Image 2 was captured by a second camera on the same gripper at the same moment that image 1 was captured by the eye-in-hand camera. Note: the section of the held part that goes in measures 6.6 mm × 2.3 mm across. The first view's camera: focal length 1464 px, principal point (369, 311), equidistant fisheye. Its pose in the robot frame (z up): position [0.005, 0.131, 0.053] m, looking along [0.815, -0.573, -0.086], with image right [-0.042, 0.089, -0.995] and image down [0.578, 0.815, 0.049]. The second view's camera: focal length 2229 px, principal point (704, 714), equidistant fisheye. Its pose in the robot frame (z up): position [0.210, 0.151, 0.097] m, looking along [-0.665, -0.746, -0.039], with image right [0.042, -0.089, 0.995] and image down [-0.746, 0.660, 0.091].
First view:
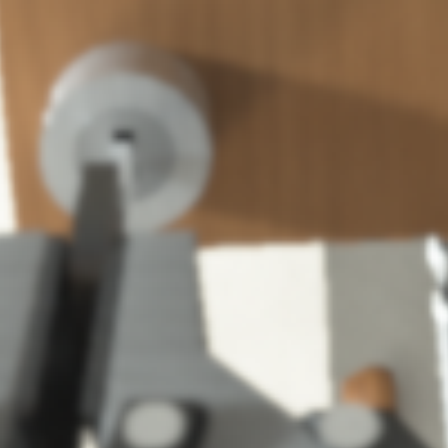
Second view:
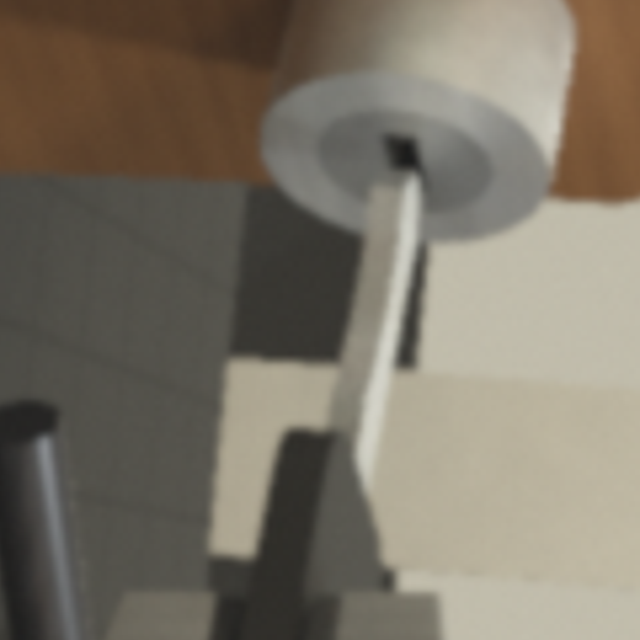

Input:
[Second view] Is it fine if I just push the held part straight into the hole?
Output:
Yes. It's lined up and straight, so guide it straight in.
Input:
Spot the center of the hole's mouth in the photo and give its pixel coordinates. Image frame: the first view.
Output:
(124, 155)
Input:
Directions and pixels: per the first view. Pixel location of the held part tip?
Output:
(123, 160)
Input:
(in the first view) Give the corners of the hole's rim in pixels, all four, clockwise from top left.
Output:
(111, 129), (133, 128), (136, 180), (115, 181)
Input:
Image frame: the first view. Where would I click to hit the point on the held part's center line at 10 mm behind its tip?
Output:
(119, 193)
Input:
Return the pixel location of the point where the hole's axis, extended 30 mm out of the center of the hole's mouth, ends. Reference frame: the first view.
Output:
(109, 264)
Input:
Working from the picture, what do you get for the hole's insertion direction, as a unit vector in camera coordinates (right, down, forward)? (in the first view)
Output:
[-0.10, -0.47, 0.88]
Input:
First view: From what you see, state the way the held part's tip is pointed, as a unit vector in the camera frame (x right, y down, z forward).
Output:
[-0.10, -0.47, 0.88]
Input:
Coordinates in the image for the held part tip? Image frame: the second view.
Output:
(401, 177)
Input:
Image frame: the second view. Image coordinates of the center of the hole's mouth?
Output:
(404, 162)
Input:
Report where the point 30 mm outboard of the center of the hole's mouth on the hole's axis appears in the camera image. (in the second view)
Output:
(329, 544)
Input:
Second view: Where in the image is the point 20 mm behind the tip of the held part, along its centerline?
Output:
(351, 426)
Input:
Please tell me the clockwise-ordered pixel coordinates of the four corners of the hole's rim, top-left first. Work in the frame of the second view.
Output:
(380, 133), (417, 135), (427, 191), (392, 189)
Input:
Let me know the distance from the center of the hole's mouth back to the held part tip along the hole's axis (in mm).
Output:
1
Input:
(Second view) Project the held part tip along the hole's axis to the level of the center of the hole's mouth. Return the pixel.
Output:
(404, 161)
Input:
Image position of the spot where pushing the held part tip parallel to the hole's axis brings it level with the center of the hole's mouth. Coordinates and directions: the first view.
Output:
(124, 156)
